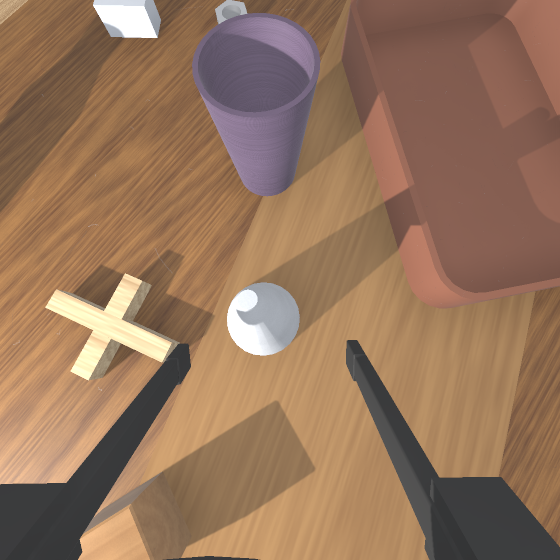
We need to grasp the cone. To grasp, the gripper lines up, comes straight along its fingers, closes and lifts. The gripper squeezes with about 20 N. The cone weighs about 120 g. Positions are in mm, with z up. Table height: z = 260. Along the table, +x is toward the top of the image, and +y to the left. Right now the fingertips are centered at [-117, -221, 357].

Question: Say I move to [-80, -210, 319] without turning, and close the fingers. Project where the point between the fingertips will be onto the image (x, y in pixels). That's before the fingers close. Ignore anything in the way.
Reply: [256, 297]

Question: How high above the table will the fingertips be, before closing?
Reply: 59 mm

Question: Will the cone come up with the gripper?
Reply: Yes
